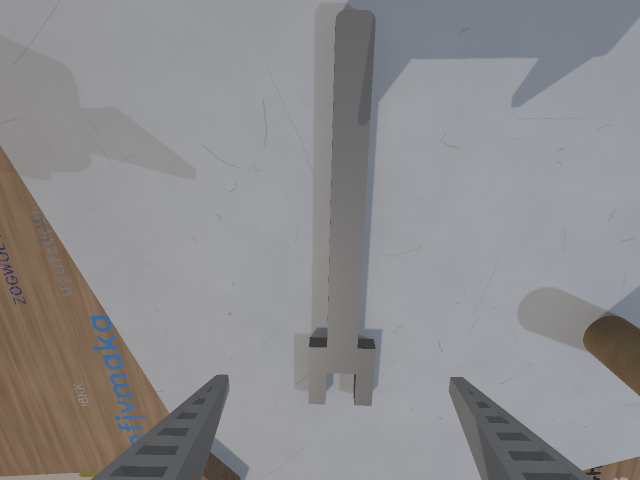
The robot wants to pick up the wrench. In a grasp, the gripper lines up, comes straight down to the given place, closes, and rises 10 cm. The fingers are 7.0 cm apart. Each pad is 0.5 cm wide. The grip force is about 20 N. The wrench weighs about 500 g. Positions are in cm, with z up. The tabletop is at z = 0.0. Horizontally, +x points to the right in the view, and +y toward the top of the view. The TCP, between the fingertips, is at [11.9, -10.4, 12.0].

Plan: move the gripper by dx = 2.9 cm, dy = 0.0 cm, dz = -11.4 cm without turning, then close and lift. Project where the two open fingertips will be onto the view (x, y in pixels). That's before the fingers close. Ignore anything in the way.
[324, 257] and [438, 257]

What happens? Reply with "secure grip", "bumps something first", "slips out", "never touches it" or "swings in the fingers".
secure grip
